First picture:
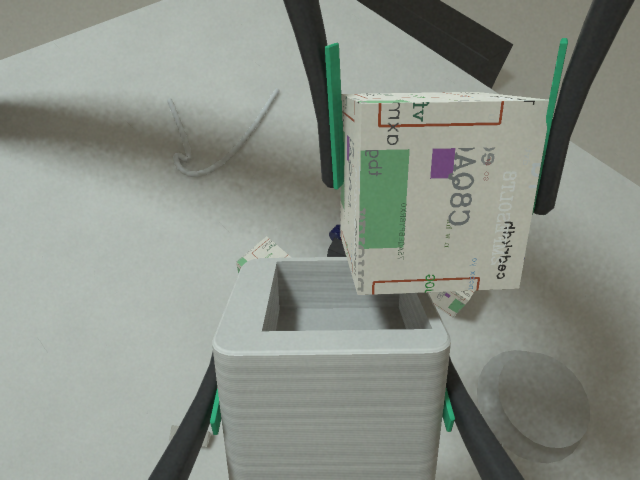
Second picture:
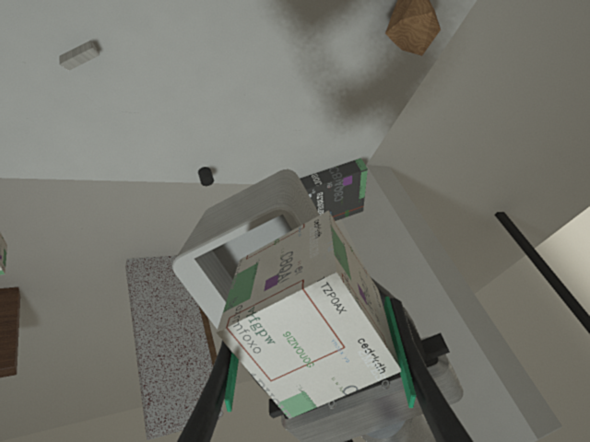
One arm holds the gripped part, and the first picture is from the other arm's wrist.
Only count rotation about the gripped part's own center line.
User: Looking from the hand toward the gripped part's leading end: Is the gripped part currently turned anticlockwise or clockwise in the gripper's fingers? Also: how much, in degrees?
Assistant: Anticlockwise, 29 deg
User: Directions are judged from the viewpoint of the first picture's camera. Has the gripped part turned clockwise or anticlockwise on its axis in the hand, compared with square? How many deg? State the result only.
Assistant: Anticlockwise, 29 deg
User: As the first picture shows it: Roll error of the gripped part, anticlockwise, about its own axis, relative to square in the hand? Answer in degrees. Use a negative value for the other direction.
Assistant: 29
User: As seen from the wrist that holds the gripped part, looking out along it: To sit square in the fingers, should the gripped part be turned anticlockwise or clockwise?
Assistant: Clockwise
